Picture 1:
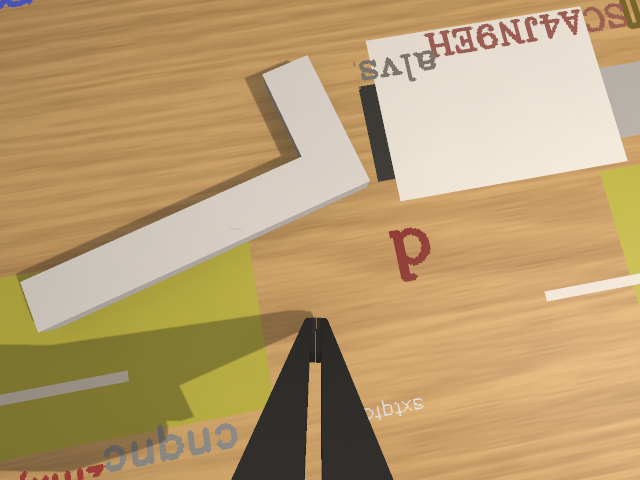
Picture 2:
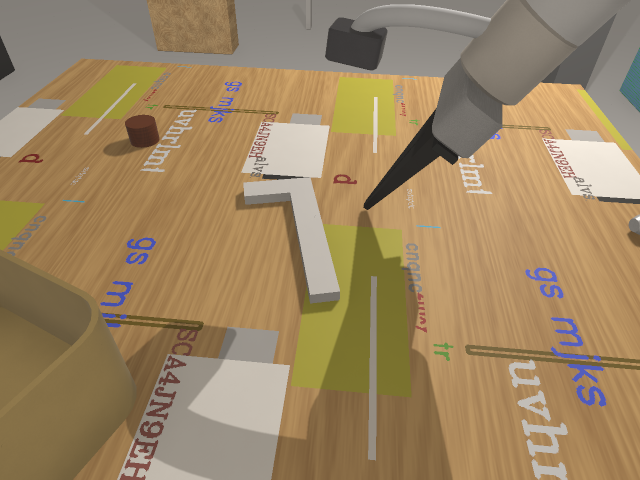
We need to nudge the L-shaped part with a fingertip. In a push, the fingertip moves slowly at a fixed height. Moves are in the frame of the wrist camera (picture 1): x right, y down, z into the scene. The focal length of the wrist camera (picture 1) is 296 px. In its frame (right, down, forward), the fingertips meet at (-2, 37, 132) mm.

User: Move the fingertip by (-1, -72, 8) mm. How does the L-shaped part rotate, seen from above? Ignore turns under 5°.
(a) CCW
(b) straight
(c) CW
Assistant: a

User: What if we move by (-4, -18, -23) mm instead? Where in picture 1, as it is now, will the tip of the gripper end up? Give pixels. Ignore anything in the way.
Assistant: (304, 289)
